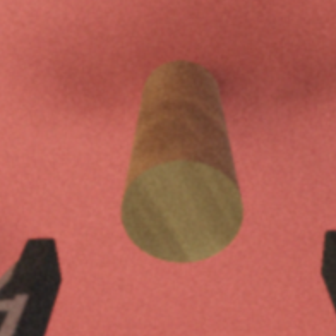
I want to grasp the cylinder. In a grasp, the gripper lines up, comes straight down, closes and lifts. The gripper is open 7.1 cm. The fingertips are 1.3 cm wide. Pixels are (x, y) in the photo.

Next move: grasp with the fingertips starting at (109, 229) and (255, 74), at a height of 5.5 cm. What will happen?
It's held firmly, and lifts cleanly.
